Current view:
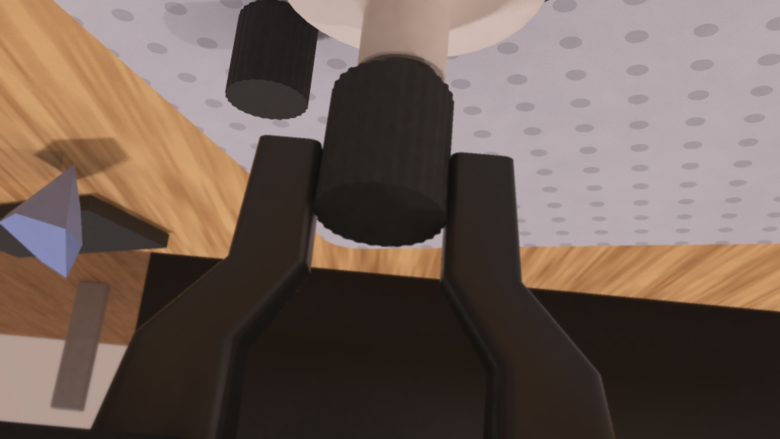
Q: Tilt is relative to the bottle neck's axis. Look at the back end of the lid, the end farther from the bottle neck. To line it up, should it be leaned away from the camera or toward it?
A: Away
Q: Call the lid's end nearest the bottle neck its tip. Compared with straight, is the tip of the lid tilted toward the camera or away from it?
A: The tip is tilted 9° away from the camera.
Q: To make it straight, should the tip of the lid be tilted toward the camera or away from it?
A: The tip should be tilted 9° toward the camera.
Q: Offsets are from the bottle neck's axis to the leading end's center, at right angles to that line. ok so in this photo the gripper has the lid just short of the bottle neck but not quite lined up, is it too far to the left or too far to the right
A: too far to the left
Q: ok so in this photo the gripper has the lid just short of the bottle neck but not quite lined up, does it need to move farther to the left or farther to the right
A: farther to the right
